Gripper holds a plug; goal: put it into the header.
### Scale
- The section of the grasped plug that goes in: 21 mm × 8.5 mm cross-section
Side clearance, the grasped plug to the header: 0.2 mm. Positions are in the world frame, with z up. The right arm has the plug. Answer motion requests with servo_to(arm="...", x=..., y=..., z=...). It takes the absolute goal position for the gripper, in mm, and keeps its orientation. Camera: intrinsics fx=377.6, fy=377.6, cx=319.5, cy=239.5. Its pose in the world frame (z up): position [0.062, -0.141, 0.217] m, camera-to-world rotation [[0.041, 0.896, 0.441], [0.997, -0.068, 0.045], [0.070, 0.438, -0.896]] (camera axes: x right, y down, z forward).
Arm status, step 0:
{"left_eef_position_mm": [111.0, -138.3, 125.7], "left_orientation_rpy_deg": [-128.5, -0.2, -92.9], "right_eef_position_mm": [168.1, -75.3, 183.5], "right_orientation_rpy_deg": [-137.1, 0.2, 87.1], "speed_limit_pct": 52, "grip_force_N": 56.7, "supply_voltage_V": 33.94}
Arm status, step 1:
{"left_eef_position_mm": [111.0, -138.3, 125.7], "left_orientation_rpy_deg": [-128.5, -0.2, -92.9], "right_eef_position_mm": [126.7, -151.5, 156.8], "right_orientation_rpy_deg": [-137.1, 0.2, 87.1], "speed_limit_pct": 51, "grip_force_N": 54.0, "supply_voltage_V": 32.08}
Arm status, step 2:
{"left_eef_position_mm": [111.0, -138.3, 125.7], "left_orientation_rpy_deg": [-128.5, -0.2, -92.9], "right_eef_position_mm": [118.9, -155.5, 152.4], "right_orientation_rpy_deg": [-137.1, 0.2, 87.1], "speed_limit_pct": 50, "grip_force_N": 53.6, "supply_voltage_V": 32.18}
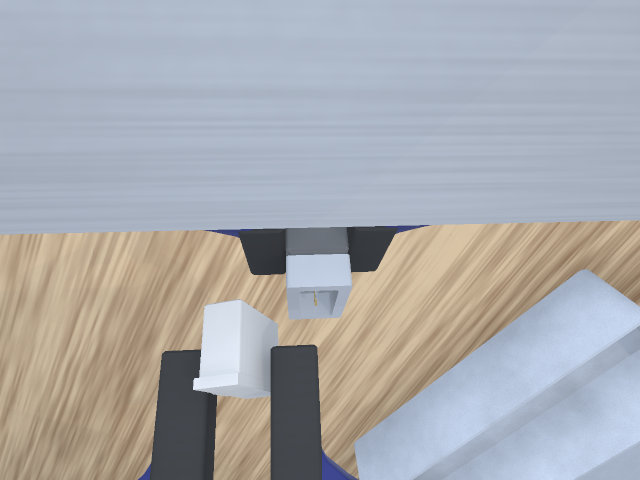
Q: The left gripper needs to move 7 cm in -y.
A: servo_to(arm="left", x=111.0, y=-208.3, z=125.7)
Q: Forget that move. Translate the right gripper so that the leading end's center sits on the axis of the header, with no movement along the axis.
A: servo_to(arm="right", x=124.6, y=-138.8, z=148.6)
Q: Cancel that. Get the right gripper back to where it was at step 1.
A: servo_to(arm="right", x=126.7, y=-151.5, z=156.8)
